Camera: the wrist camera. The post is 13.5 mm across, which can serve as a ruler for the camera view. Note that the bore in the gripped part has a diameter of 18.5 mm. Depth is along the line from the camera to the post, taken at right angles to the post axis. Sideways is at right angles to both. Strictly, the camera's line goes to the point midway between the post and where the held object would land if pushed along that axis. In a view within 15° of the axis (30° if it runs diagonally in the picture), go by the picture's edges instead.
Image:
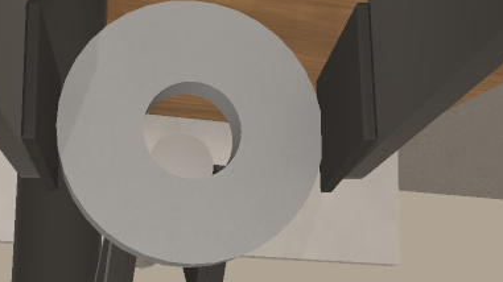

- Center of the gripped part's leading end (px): (186, 140)
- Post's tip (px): (180, 165)
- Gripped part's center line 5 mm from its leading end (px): (190, 133)
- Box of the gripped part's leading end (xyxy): [57, 17, 309, 266]
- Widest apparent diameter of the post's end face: 66 px
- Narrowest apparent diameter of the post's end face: 64 px
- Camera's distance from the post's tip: 15.3 cm
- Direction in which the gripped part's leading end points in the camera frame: [-0.11, 0.10, 0.99]

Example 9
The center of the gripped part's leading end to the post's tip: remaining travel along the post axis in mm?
Can't tell exactly from nearly end-on: about 5 to 22 mm. A look from the side would help.
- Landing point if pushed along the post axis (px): (181, 149)

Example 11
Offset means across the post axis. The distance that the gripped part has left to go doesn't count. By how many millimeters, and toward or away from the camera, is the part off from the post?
3 mm away from the camera.

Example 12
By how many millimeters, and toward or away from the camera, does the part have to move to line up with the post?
3 mm toward the camera.

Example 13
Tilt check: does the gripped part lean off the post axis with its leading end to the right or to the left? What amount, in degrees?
2 degrees left
